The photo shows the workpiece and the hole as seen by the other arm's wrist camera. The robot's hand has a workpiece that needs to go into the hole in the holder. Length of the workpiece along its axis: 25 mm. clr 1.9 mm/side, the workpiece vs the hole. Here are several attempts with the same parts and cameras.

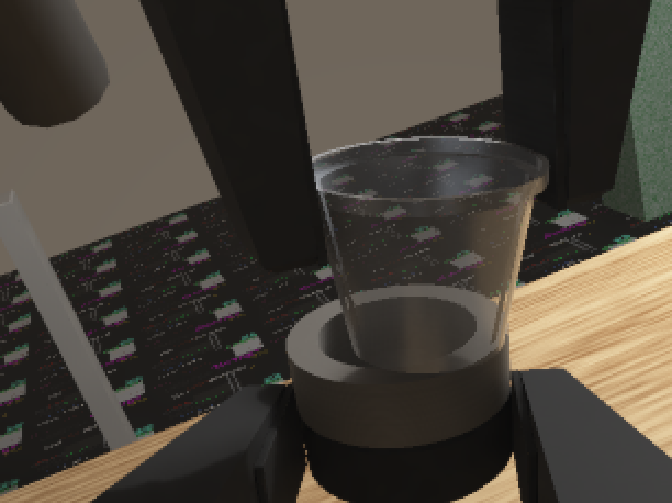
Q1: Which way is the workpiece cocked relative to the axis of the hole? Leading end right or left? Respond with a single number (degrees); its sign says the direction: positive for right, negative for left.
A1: -4
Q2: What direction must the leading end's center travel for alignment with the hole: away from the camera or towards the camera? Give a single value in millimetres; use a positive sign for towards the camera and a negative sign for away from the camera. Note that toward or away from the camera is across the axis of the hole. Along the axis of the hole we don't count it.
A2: -14.0
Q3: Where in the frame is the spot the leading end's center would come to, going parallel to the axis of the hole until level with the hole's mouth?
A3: (430, 366)
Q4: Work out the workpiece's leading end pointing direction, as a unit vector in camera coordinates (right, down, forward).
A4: [0.04, 0.86, 0.51]

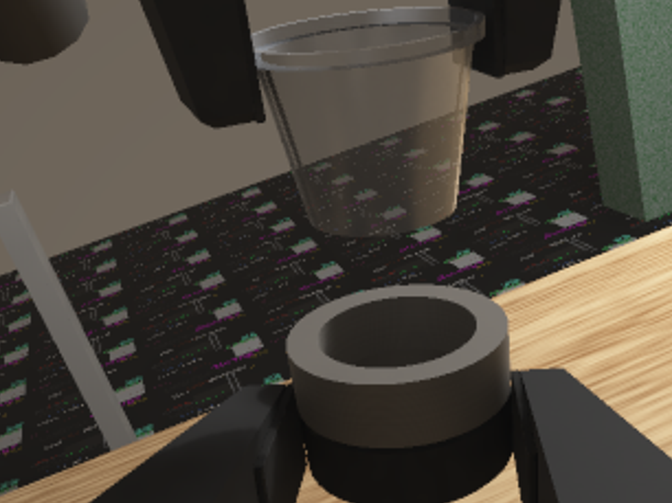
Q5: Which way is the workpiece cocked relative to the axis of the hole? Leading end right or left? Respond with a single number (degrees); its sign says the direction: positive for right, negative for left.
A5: 0
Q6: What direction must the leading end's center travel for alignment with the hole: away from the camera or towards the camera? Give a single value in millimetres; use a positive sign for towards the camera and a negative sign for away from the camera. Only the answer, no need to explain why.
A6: 0.0
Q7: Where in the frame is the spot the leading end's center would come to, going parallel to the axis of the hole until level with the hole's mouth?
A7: (396, 329)
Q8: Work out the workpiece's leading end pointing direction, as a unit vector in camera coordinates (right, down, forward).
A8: [0.09, 0.84, 0.54]

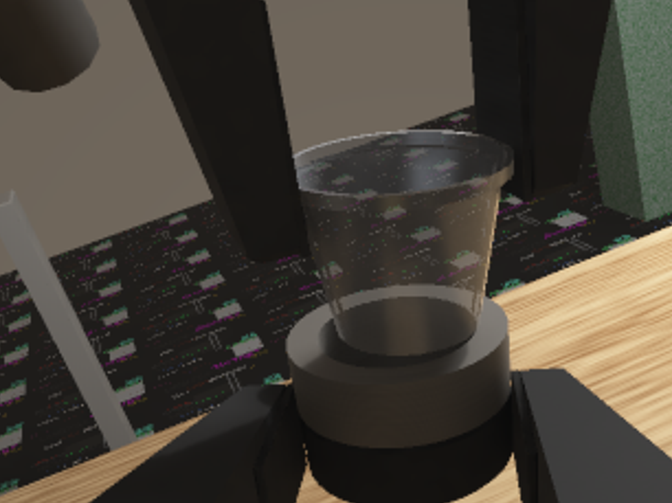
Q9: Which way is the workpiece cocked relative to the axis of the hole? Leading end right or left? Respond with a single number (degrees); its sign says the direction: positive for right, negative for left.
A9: -2
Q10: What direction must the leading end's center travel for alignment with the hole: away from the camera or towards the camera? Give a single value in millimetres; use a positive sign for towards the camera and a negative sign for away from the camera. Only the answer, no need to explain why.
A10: -4.5
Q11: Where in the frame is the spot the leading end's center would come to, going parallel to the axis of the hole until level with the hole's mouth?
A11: (410, 340)
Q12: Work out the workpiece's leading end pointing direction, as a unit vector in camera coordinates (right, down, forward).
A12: [0.07, 0.84, 0.53]
